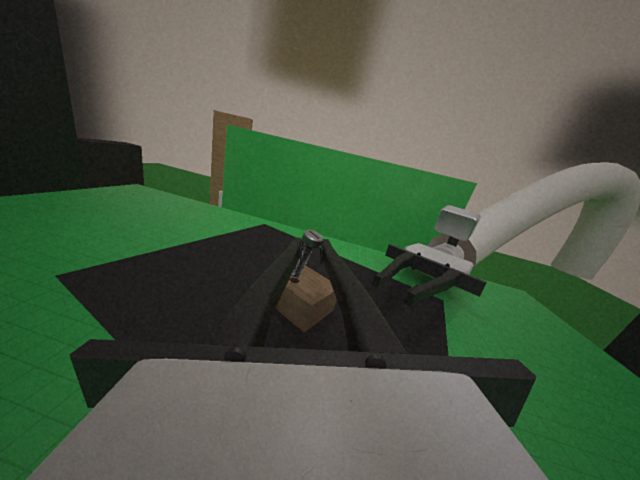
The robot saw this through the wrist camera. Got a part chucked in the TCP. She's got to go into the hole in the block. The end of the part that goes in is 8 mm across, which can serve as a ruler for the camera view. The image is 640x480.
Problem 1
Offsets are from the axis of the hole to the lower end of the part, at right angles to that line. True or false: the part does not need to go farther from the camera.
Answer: False
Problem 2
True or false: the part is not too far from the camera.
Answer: True
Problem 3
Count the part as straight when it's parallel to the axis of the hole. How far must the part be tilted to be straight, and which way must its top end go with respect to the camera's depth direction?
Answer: 5 degrees, top end away from the camera
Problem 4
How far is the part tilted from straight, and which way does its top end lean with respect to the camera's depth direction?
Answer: 5 degrees, top end toward the camera
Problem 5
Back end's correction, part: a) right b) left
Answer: b
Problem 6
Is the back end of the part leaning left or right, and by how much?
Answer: Right, 10°
